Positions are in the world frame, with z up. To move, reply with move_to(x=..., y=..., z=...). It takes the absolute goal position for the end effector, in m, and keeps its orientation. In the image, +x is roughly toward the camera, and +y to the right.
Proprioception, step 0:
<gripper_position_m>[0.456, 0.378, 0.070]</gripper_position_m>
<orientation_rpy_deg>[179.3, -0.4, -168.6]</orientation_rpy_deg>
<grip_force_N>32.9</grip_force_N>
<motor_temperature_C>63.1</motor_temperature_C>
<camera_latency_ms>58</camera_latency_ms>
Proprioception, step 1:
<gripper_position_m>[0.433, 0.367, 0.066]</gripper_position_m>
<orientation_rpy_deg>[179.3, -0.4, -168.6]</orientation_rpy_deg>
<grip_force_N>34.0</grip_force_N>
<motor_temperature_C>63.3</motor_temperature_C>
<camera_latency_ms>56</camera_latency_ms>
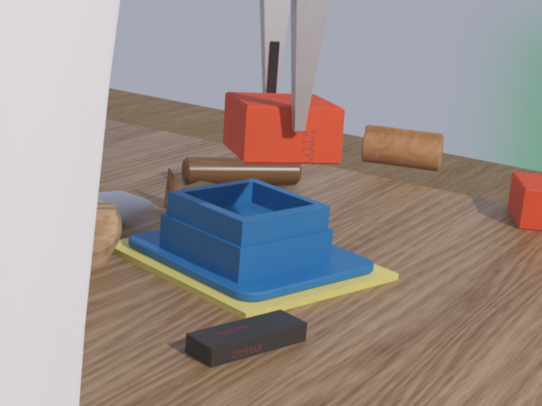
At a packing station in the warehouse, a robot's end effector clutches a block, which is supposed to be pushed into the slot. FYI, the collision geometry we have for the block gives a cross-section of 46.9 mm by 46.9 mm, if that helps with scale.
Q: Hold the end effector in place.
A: move_to(x=0.433, y=0.367, z=0.066)
